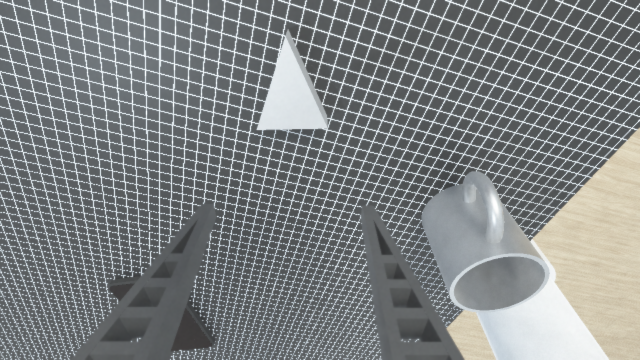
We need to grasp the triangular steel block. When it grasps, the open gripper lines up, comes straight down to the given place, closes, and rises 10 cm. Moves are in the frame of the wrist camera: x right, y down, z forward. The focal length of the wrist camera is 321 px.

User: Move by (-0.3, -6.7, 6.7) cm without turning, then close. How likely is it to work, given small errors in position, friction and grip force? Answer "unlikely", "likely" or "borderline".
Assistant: likely

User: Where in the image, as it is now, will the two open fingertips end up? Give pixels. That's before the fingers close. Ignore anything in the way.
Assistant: (245, 93) and (343, 95)

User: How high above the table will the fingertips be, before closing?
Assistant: 1.7 cm
